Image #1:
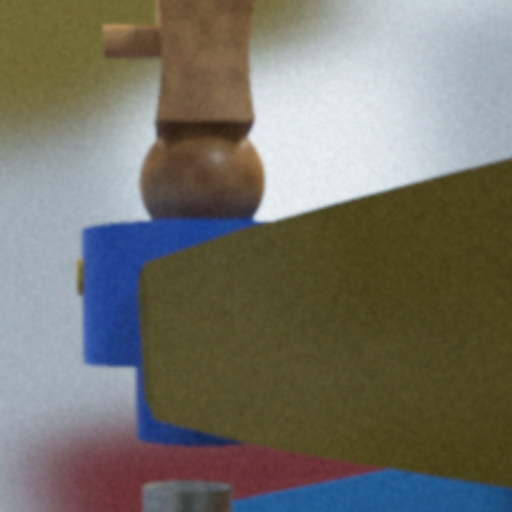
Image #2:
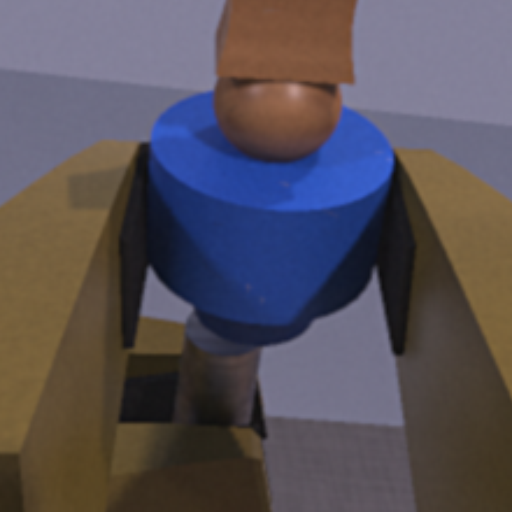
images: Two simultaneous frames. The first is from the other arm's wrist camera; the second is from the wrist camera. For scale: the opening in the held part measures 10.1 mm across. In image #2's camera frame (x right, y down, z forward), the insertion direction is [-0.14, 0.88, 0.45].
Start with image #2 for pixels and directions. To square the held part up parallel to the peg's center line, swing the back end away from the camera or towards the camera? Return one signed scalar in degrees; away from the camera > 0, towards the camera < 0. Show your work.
If it were straight, the held part would be seen about 51° from end-on
It's seen about 51° from end-on
Its back end leans 51 - 51 = 0°
Answer: 0
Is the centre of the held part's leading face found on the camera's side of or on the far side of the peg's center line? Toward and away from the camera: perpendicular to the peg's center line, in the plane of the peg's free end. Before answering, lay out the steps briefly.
Image #2: leading end at [253, 306], peg at [225, 328]
Image #1: leading end at [200, 438], peg at [187, 486]
Let g be the gap along the axis, d the offset away from image #2's camera, and s the offset to the right in image #2
s ≈ 2.9 mm
In image #2 it looks 3.0 mm out along the axis: 0.76 g + 0.65 d - 0.01 s = 3.0
In image #1 it looks 1.5 mm across the axis (right is positive): -0.99 d + 0.11 s = 1.5
Solving: g = 5.0 mm, d = -1.2 mm
Answer: Camera's side
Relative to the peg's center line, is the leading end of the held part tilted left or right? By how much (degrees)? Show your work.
Leading end at [253, 306]
30 mm back along its center line: [280, 78]
If it were straight, that would be at [291, 79]
The difference has a component of 11.7 px left
At about 9.61 px/mm, that's 11.7 / 9.61 = 1.2 mm
Its back end leans asin(1.2 / 30) = 2° that way, so its leading end points right
Answer: Right, 2°
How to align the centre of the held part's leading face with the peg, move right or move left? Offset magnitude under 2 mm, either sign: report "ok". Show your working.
Leading end at [253, 306], peg at [225, 328]
Gap along the axis ≈ 5.0 mm
Pushed straight on, it lands at [248, 338]
Its miss has a component of 24.5 px right
Scale that way ≈ 8.3 px/mm
Offset = 24.5 / 8.3 = 3.0 mm
Answer: Left
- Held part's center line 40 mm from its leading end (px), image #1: [203, 56]
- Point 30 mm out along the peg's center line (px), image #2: [258, 111]
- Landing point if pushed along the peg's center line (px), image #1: [200, 483]
